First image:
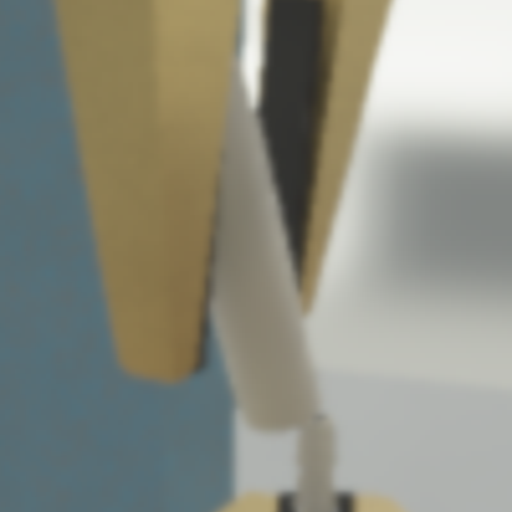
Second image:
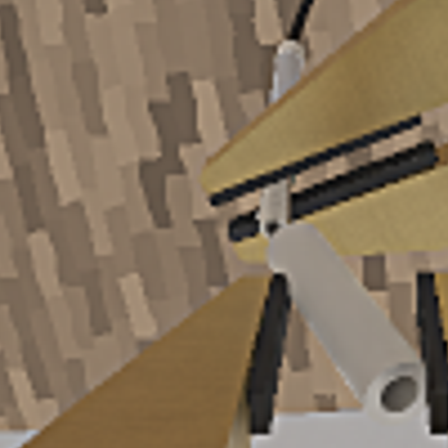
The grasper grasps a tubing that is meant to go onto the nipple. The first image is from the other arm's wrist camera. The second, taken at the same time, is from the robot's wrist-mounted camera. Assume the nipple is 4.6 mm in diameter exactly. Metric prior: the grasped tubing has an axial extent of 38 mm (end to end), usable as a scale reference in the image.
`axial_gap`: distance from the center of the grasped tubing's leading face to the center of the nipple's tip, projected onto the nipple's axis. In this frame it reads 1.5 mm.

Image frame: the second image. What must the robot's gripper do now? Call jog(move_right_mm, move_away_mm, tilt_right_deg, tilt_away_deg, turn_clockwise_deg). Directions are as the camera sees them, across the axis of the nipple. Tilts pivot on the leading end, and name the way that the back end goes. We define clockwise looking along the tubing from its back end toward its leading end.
jog(-3.4, -2.3, -19, -3, 0)
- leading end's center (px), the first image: (282, 409)
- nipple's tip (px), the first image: (316, 417)
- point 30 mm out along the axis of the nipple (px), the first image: (321, 139)
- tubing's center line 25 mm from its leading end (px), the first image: (228, 199)
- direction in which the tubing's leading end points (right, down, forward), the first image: [0.19, 0.74, 0.64]
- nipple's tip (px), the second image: (272, 228)
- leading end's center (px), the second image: (294, 248)
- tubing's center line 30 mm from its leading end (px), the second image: (373, 357)
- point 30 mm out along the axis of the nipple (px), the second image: (263, 324)
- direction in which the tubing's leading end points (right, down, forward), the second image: [-0.37, -0.50, 0.78]
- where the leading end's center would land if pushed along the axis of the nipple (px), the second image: (295, 244)
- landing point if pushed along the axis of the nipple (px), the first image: (282, 423)

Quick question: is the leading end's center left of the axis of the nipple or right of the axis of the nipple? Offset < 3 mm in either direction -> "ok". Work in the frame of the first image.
left

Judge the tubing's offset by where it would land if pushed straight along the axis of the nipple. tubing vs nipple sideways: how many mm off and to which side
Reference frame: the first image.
3.7 mm, left

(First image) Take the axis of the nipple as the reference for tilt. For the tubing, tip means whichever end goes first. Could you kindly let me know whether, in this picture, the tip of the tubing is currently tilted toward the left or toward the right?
The tip is tilted toward the right.
